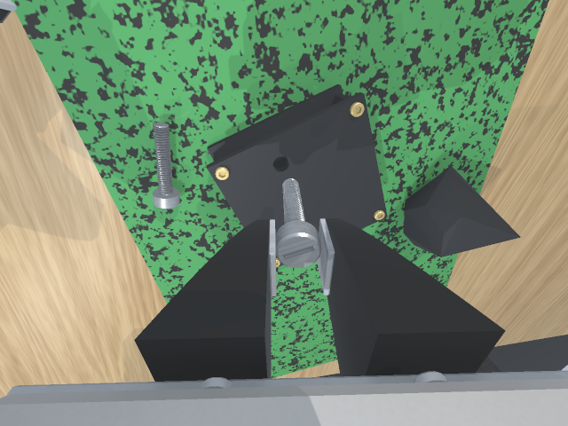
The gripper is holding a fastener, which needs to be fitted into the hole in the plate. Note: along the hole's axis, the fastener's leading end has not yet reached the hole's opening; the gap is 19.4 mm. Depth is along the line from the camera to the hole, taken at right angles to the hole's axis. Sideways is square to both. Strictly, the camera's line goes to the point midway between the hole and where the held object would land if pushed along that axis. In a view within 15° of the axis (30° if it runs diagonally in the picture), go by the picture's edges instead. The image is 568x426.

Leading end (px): (290, 185)
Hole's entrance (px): (281, 164)
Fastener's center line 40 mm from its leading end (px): (296, 237)
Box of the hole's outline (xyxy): [273, 156, 289, 171]
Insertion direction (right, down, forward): [-0.22, -0.53, 0.82]
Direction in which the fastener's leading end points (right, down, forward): [-0.02, -0.54, 0.84]
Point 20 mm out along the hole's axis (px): (290, 180)
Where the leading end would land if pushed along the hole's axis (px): (281, 169)
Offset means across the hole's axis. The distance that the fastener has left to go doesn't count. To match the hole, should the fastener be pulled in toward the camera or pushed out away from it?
Pulled in
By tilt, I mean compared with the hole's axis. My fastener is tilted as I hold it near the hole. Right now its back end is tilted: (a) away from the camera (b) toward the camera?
b
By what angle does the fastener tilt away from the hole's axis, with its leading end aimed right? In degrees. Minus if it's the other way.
10
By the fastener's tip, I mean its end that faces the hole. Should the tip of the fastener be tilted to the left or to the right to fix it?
The tip should be tilted to the left.
